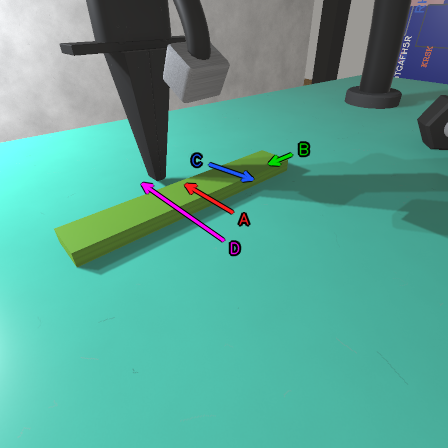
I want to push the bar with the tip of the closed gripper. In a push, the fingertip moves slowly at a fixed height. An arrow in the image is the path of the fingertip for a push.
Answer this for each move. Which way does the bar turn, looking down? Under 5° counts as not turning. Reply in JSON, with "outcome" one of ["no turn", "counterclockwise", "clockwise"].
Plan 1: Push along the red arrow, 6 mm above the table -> {"outcome": "counterclockwise"}
